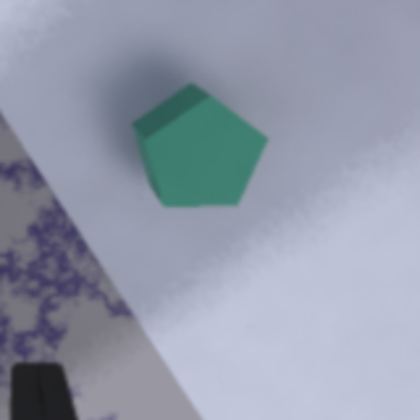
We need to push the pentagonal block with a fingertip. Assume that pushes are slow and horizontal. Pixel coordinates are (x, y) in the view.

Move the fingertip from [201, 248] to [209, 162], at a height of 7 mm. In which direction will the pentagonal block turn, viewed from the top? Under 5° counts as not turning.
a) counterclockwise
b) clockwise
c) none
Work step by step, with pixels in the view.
In the view, it goes mostly up.
The center of mass is at [195, 148]. Projected to the push's height, it's at [192, 145].
The push's line passes right of the center of mass.
Pushing up, right of the center of mass, turns it counterclockwise.
Answer: a
